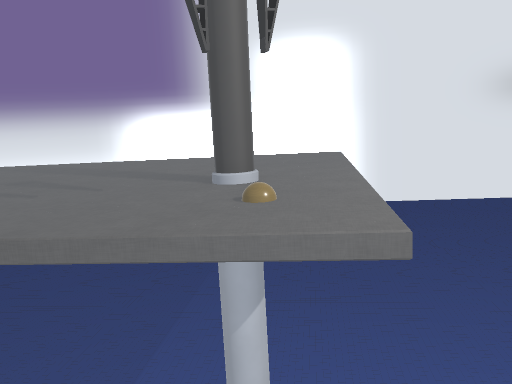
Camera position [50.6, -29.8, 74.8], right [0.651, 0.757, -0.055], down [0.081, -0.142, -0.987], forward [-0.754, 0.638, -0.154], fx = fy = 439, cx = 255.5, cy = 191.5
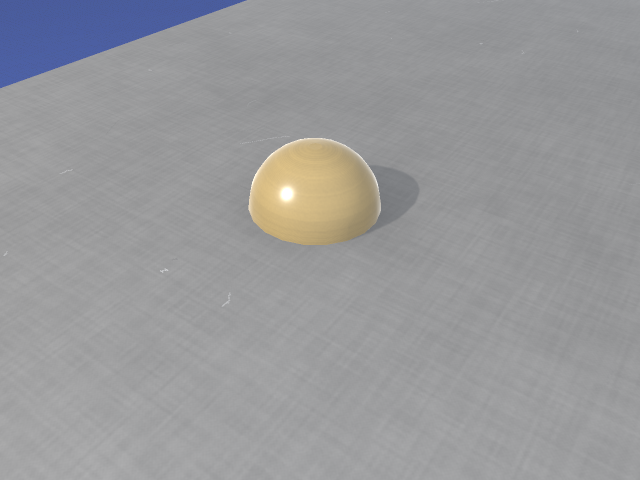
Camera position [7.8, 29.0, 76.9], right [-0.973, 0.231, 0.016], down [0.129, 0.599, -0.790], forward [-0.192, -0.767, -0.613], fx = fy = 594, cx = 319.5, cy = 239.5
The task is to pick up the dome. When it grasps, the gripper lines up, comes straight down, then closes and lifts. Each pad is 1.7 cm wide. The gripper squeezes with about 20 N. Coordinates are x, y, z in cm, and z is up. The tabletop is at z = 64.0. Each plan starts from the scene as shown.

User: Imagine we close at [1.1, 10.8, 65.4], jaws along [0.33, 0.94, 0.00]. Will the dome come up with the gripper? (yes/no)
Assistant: no

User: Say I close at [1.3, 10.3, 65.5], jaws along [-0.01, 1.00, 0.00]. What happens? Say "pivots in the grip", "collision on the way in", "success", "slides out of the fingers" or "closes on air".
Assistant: slides out of the fingers
